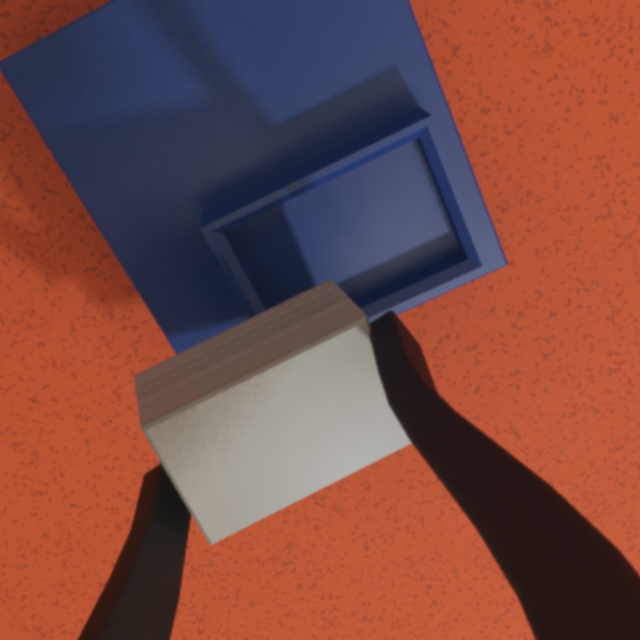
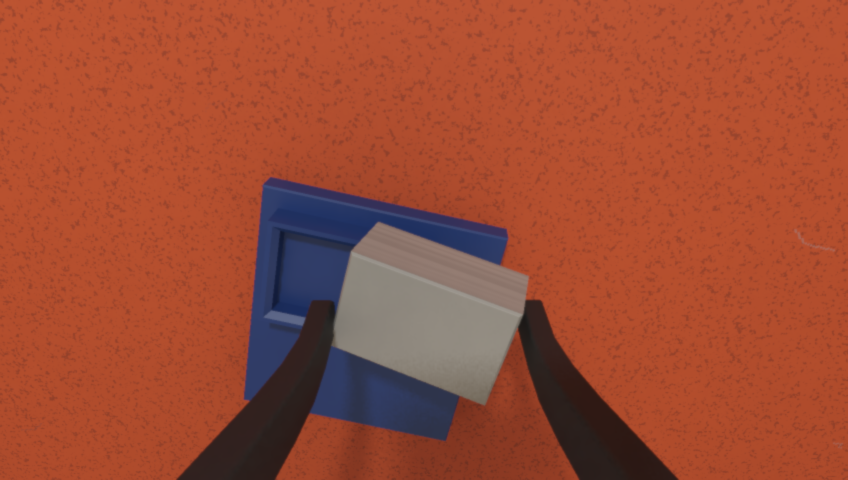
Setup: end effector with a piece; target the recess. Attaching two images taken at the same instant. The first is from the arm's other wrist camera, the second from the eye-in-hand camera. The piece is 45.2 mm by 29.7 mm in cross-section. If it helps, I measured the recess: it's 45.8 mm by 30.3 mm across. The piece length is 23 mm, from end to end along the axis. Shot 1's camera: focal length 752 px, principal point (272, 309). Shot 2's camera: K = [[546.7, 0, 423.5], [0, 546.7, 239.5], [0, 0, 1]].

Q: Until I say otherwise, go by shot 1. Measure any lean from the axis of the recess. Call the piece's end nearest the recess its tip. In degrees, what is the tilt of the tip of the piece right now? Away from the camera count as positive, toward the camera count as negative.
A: +2°
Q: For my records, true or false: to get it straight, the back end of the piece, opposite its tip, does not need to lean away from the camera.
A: False
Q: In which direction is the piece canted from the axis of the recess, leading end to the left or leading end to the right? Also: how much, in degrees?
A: left, 10°
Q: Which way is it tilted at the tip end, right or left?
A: left
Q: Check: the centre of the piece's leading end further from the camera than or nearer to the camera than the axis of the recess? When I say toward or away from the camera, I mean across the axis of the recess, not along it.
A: further
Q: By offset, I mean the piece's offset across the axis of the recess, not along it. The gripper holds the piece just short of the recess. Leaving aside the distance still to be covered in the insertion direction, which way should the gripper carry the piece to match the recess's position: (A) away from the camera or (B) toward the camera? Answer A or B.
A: B
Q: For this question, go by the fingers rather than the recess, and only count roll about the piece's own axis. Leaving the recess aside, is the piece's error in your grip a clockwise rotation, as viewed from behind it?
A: Yes
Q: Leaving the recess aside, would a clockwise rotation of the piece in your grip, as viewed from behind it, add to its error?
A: Yes
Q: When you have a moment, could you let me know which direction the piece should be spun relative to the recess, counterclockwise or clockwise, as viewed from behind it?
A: Counterclockwise
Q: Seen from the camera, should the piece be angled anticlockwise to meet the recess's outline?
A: Yes
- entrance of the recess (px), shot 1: (349, 249)
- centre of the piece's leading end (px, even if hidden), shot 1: (260, 382)
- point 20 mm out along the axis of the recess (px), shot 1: (364, 284)
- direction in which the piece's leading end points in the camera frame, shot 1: [-0.22, -0.34, 0.91]
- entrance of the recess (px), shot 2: (343, 289)
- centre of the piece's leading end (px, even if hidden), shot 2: (438, 291)
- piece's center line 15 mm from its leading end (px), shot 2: (426, 315)
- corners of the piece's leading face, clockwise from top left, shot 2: (380, 223), (525, 276), (493, 355), (359, 304)
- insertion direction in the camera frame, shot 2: [0.06, -0.42, 0.91]
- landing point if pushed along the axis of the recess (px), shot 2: (439, 271)
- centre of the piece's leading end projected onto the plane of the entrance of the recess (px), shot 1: (258, 355)
